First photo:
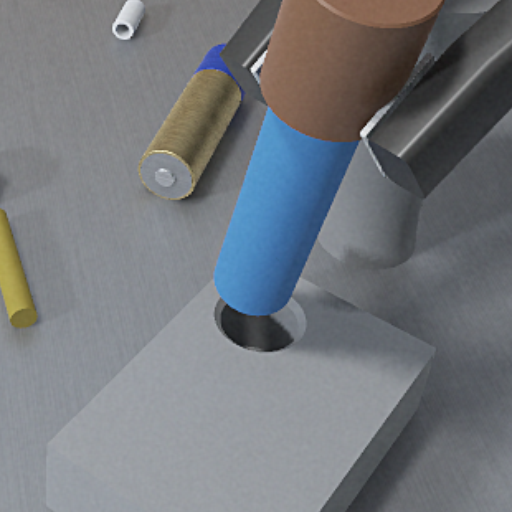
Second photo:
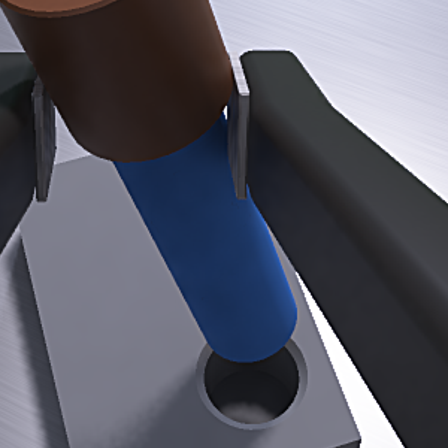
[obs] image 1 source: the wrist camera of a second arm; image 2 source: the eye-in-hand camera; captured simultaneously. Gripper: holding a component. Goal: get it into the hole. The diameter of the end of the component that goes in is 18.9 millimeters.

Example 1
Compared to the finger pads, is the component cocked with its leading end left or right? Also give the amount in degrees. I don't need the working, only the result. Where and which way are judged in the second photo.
17° right

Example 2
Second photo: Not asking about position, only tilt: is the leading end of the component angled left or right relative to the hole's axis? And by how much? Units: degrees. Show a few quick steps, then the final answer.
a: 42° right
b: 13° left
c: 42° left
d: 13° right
Leading end at (251, 322)
50 mm back along its center line: (184, 172)
If it were straight, that would be at (252, 187)
The difference has a component of 69.3 px left
At about 6.25 px/mm, that's 69.3 / 6.25 = 11.1 mm
Its tail end leans asin(11.1 / 50) = 13° that way, so its leading end points right
So: d

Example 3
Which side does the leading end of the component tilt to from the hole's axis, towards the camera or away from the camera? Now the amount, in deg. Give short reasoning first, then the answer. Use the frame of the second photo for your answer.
Leading end at (251, 322)
50 mm back along its center line: (184, 172)
If it were straight, that would be at (252, 187)
The difference has a component of 18.6 px away from the camera
At about 5.31 px/mm, that's 18.6 / 5.31 = 3.5 mm
Its tail end leans asin(3.5 / 50) = 4° that way, so its leading end points towards the camera
So: 4° towards

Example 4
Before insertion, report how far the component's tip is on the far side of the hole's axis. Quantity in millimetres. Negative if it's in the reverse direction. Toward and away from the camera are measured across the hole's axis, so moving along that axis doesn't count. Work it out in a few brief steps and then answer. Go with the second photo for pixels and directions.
The second photo: leading end at (251, 322), hole at (251, 374)
The first photo: leading end at (251, 285), hole at (260, 317)
Let g be the gap along the axis, d the offset away from the second photo's camera, and s the offset to the right in the second photo
s ≈ -0.1 mm
In the second photo it looks 9.8 mm out along the axis: 0.38 g + 0.93 d = 9.8
In the first photo it looks 7.1 mm out along the axis: 0.7 g - 0.52 d + 0.49 s = 7.1
Solving: g = 13.8 mm, d = 4.9 mm
So: 4.9
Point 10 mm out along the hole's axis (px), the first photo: (265, 289)
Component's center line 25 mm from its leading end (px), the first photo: (274, 225)
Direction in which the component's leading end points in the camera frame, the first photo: [-0.11, 0.62, 0.78]
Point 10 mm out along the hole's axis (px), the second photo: (251, 354)
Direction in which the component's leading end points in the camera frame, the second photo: [0.26, 0.64, 0.72]
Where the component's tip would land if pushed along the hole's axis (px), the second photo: (251, 351)
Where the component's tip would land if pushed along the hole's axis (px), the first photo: (244, 325)

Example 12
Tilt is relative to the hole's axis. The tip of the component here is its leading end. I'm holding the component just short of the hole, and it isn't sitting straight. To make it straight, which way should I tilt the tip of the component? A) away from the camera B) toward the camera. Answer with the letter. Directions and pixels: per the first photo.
B
